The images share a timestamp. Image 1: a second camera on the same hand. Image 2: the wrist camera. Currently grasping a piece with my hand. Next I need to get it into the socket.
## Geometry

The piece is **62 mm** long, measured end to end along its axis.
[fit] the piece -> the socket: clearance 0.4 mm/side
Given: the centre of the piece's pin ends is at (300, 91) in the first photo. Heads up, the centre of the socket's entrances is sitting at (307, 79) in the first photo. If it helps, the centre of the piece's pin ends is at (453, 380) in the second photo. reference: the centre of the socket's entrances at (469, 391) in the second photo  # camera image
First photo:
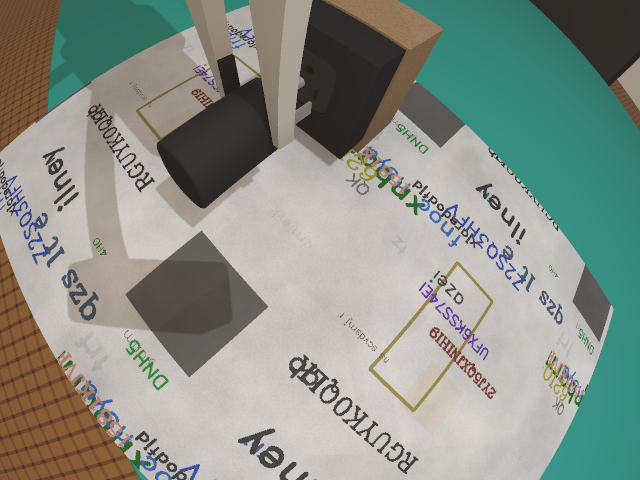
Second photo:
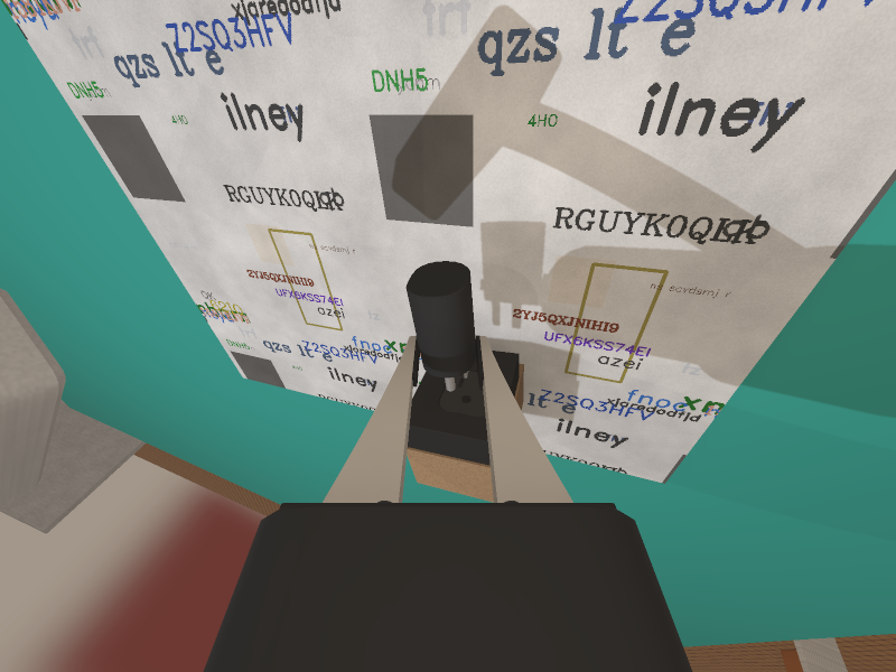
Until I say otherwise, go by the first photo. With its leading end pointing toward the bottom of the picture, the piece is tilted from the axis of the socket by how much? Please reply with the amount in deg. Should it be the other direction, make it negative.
1

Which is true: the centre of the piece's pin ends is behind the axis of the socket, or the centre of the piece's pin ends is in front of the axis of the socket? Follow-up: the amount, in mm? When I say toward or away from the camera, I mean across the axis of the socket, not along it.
7 mm in front

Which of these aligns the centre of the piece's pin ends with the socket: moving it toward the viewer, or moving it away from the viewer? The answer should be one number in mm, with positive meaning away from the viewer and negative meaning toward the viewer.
7

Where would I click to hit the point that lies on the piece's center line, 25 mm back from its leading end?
(256, 120)

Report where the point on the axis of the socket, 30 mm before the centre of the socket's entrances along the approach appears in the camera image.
(260, 110)

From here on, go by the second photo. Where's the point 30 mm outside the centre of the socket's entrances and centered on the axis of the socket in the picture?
(463, 351)

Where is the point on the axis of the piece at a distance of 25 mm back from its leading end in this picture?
(448, 344)

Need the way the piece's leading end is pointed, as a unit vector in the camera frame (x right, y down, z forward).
[0.11, 0.77, 0.63]

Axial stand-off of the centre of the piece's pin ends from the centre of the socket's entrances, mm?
13 mm

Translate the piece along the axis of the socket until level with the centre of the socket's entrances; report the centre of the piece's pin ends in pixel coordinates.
(456, 395)

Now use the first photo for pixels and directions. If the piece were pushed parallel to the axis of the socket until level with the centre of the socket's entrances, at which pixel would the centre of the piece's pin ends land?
(319, 79)

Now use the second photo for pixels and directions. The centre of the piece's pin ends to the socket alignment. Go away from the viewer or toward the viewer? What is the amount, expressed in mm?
2 mm away

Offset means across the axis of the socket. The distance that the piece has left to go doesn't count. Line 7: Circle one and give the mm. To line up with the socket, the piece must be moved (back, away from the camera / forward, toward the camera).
Back, away from the camera, 2 mm
